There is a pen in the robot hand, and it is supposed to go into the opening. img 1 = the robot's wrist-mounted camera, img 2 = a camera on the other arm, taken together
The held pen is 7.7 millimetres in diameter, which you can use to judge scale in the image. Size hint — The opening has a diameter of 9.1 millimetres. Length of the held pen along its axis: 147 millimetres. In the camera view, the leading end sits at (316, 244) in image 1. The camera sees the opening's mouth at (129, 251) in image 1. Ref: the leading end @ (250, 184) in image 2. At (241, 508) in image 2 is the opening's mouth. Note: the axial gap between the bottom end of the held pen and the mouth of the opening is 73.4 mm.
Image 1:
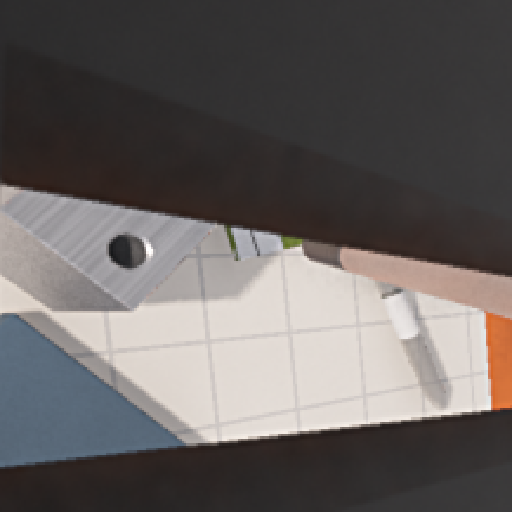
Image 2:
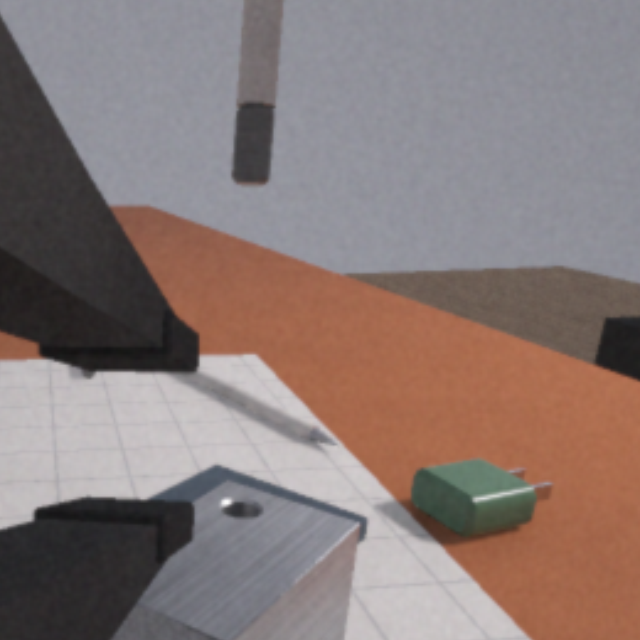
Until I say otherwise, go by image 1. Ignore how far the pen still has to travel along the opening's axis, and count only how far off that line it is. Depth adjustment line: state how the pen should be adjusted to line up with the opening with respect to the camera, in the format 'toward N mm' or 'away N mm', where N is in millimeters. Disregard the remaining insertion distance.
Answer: toward 2.6 mm
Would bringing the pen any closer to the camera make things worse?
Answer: No
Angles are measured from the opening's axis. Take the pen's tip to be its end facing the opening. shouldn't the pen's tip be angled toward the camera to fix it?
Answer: yes
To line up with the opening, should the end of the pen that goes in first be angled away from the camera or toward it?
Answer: toward
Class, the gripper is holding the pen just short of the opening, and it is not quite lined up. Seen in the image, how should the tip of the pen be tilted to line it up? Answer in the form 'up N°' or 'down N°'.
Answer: down 11°
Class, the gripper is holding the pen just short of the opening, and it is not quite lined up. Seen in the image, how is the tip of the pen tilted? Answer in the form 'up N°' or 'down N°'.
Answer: up 11°
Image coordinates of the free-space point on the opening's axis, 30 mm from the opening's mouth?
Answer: (193, 247)
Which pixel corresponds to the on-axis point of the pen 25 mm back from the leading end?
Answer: (387, 263)
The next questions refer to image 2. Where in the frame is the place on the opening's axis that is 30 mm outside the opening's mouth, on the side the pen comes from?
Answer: (249, 388)
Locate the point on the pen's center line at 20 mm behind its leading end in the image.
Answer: (257, 78)
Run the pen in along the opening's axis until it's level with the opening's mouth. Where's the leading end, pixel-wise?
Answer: (229, 506)
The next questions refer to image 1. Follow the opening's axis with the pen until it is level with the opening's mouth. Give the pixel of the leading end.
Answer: (141, 254)
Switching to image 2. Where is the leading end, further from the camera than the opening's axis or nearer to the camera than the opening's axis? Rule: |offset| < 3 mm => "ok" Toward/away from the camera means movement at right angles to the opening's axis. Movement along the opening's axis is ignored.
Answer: ok
